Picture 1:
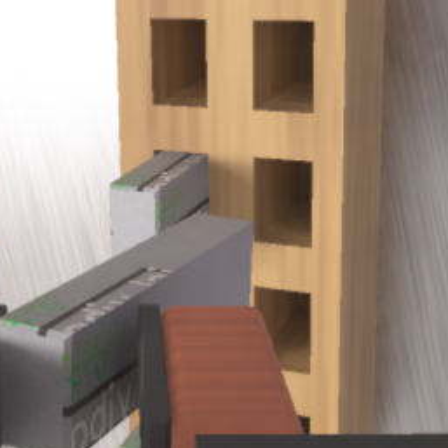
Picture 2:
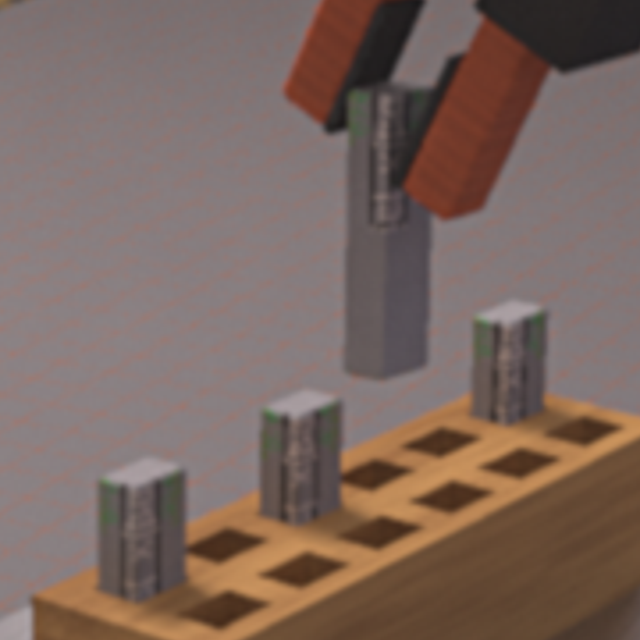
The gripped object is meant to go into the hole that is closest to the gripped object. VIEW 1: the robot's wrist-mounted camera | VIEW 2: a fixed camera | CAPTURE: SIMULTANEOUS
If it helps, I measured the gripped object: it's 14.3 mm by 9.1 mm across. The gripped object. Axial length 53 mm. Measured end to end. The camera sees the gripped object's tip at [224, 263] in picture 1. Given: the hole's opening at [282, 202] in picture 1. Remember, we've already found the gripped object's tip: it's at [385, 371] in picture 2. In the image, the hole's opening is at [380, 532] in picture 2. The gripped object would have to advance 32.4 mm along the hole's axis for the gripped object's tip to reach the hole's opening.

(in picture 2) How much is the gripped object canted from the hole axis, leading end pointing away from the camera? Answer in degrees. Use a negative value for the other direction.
-5
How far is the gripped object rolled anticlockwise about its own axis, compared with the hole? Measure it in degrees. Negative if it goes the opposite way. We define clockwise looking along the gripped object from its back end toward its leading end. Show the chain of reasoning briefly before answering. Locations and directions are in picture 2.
Across its leading end, its midline runs from [369, 368] to [402, 374]
Matched to the hole, that would run from [368, 368] to [403, 374]
So it's rolled about 1° clockwise
Answer: -1
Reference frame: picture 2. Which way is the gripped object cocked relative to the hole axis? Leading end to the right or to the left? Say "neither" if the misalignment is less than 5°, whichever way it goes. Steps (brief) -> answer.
Leading end at [385, 371]
50 mm back along its center line: [391, 105]
If it were straight, that would be at [393, 110]
The difference has a component of 2.0 px to the left
At about 5.51 px/mm, that's 2.0 / 5.51 = 0.4 mm
Its back end leans asin(0.4 / 50) = 0° that way
Answer: neither
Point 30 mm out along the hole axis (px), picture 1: [227, 257]
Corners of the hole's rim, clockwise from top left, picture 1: [253, 156], [312, 161], [311, 248], [253, 242]
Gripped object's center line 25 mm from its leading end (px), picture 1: [150, 312]
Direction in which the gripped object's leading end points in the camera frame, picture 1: [0.48, -0.16, 0.86]
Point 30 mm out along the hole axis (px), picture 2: [384, 383]
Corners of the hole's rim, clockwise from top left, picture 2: [333, 537], [381, 514], [426, 527], [378, 551]
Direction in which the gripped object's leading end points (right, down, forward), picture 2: [0.00, 0.96, 0.27]
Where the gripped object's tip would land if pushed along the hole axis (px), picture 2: [381, 532]
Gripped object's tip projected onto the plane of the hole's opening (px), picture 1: [283, 202]
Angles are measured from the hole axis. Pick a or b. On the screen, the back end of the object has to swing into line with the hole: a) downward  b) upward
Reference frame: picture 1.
a
